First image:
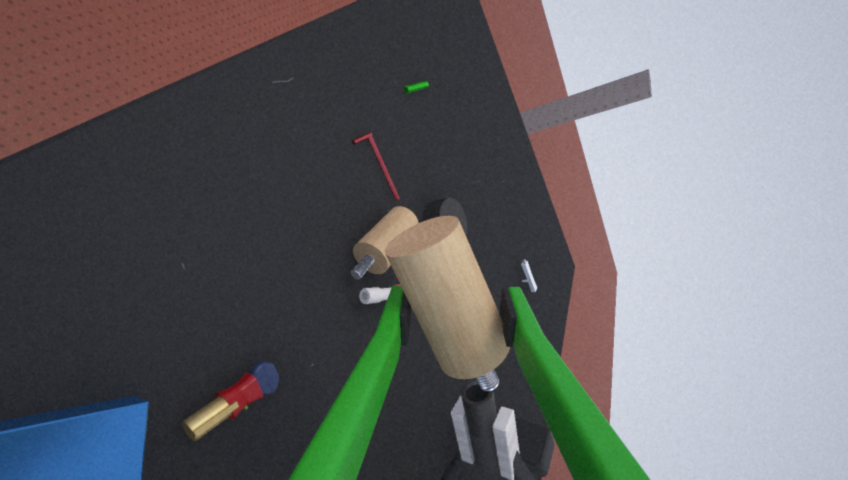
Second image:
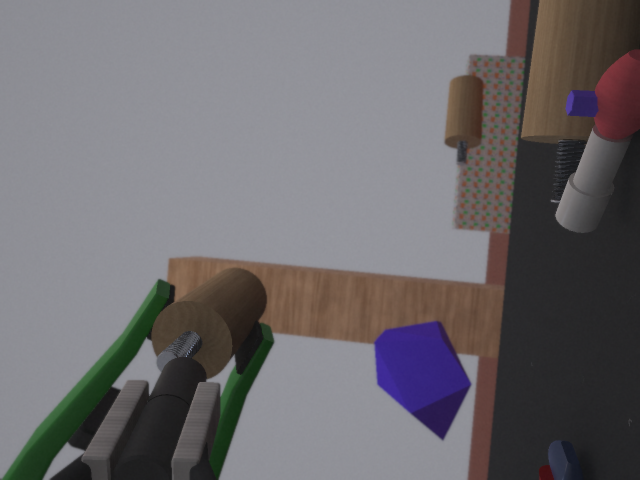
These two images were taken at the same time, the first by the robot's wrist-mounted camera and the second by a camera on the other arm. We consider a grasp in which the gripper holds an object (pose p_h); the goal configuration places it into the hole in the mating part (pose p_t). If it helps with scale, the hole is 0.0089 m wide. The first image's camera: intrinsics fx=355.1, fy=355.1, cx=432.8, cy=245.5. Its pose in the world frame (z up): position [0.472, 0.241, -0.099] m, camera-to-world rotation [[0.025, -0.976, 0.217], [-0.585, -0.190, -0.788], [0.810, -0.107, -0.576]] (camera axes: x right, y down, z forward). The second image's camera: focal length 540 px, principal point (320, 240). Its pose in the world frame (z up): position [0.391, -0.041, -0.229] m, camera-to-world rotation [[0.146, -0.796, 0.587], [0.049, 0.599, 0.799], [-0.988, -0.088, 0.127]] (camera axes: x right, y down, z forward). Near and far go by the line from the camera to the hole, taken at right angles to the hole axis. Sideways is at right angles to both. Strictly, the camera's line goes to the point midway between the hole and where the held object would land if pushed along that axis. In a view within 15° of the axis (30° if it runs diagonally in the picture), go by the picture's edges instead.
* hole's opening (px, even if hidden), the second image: (184, 377)

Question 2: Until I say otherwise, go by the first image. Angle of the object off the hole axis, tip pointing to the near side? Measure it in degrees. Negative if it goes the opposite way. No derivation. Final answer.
1
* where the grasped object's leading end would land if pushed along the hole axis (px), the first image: (491, 392)
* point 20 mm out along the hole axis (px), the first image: (469, 352)
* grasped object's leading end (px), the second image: (168, 363)
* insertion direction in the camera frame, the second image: [0.03, 0.29, -0.96]
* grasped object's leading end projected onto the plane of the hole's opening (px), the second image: (164, 372)
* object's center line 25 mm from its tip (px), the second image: (199, 334)
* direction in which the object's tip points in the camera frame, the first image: [0.38, 0.85, 0.36]

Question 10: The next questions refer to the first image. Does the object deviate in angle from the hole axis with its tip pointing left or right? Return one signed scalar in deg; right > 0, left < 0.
12
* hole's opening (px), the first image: (476, 391)

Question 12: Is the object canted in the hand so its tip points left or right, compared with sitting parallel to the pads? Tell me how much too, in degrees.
23° right
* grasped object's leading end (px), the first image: (489, 383)
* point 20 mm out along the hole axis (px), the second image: (197, 344)
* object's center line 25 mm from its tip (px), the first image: (467, 335)

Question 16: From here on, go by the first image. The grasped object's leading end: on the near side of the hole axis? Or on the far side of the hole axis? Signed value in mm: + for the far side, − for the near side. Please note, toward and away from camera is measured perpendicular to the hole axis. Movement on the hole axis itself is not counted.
-1.6

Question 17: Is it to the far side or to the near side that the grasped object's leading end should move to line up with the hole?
far side
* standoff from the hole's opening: 4.8 mm

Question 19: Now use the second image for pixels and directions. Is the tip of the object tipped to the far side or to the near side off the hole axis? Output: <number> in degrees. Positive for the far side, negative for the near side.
-1
